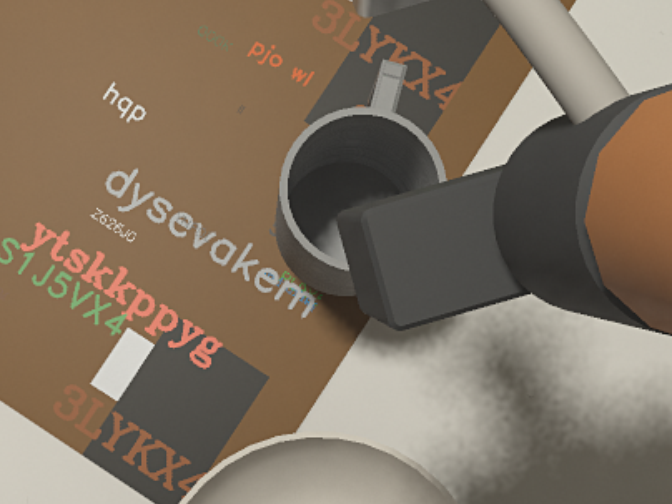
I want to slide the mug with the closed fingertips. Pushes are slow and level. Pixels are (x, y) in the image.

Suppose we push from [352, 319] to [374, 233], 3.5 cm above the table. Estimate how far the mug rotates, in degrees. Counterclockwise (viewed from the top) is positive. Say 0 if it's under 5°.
19
